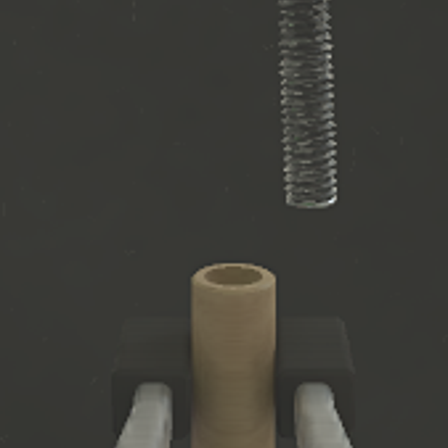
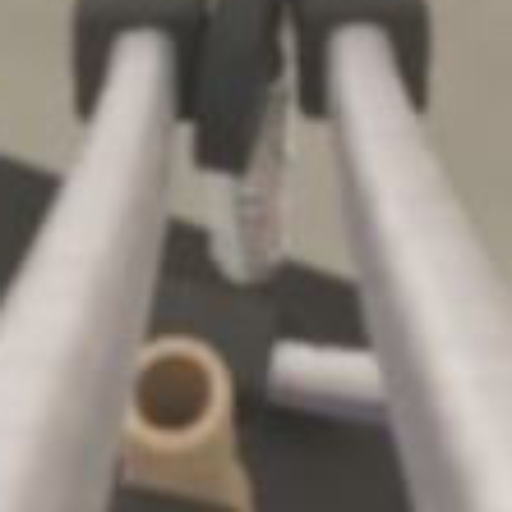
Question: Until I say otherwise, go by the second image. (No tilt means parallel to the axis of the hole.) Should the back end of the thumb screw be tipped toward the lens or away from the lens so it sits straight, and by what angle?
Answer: Away from the lens, 3°
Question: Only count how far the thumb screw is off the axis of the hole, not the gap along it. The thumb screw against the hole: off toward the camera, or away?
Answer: away
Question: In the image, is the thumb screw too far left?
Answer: No
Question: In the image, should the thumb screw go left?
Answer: Yes
